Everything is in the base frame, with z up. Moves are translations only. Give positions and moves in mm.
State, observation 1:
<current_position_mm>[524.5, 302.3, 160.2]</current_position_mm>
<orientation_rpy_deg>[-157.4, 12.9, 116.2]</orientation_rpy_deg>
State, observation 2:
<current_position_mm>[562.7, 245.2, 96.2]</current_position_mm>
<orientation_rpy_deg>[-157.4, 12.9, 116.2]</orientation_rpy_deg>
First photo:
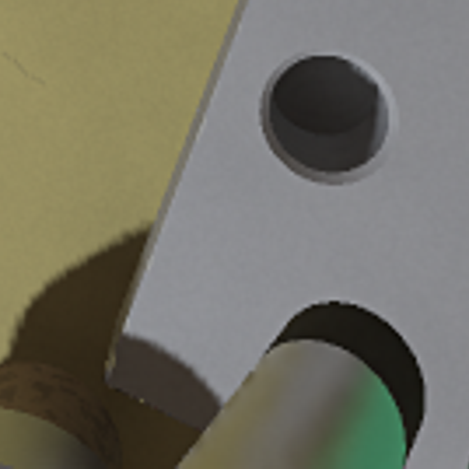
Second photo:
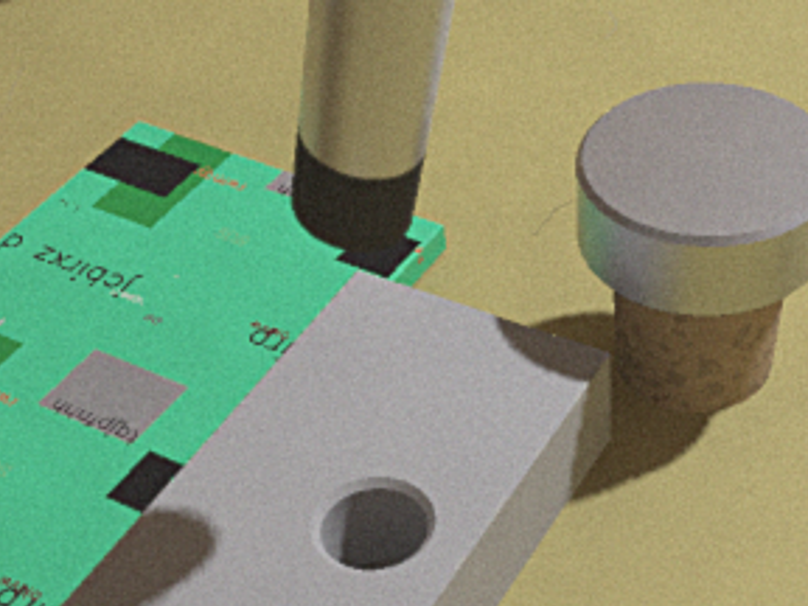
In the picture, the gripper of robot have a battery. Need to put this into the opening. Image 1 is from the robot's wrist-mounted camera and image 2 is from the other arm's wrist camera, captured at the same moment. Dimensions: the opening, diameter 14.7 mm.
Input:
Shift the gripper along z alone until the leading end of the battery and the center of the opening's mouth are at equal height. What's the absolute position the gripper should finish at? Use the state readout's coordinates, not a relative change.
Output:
[562.7, 245.2, 55.1]
